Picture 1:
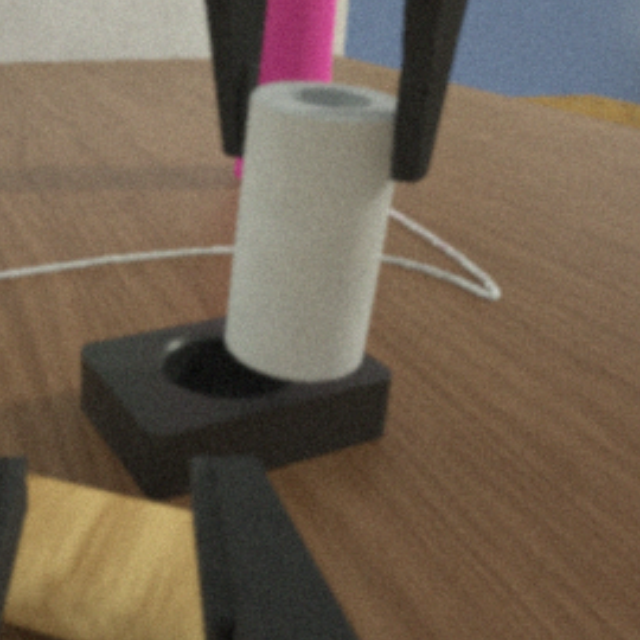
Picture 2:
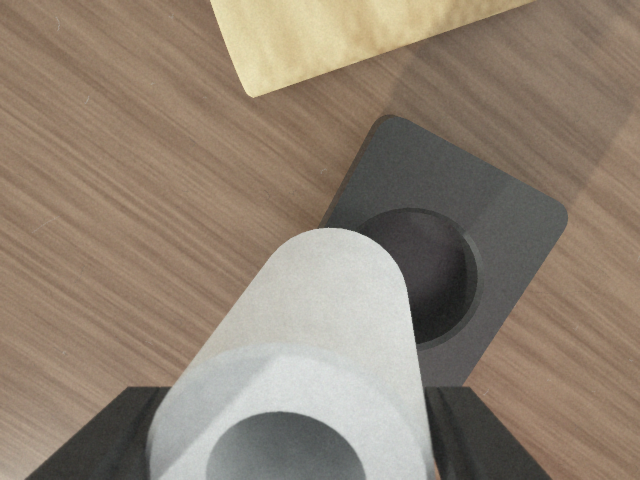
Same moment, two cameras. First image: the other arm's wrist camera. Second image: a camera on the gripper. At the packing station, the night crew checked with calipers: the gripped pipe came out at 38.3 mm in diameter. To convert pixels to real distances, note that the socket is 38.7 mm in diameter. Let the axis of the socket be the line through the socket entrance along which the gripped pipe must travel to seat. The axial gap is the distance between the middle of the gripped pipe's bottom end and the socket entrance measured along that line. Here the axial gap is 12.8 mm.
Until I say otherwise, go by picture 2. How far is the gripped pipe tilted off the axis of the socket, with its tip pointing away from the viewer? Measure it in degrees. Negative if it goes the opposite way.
+2

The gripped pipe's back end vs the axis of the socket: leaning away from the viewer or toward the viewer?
toward

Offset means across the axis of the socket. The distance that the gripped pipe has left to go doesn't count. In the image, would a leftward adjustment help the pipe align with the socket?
No

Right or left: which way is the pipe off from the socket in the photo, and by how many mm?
Left, 21 mm
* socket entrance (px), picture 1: (226, 363)
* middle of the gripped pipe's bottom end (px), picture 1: (293, 343)
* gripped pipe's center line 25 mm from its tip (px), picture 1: (304, 263)
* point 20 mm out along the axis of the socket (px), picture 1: (229, 302)
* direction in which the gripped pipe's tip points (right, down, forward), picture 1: [-0.05, 0.92, 0.39]
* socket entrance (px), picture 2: (407, 282)
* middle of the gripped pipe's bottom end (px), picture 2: (331, 301)
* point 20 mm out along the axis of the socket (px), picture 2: (418, 309)
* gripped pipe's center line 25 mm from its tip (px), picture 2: (321, 341)
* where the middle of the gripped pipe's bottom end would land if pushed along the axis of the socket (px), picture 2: (331, 285)
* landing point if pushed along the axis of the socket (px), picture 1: (289, 383)
